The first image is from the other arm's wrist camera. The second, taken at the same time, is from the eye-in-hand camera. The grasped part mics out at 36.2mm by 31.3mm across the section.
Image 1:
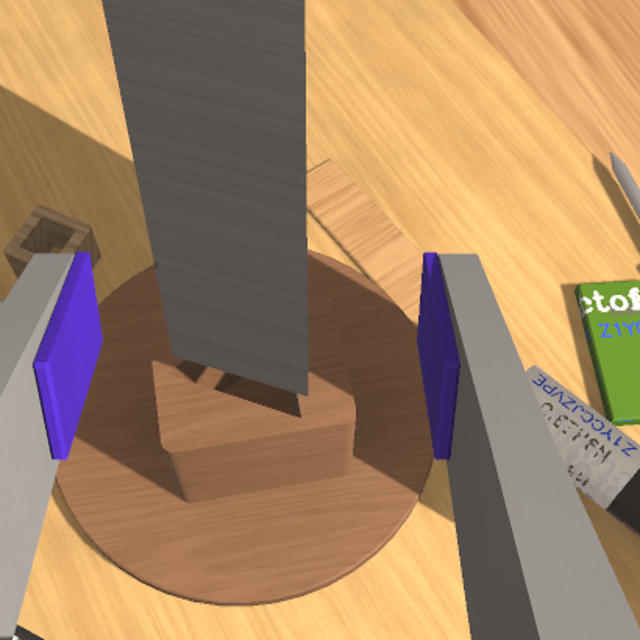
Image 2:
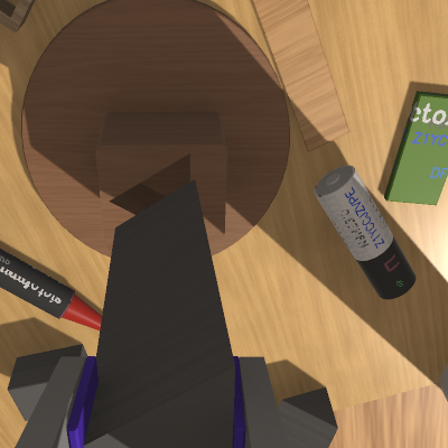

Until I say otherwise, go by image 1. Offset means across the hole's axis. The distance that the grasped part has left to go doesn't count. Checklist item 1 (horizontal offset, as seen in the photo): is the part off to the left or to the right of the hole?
Right
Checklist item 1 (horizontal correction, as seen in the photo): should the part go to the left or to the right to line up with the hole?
Left
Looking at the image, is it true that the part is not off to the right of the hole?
No
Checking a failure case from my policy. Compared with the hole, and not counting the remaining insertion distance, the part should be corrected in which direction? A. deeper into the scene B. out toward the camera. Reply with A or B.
A
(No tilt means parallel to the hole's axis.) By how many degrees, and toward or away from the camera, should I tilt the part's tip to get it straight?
8 degrees, away from the camera.
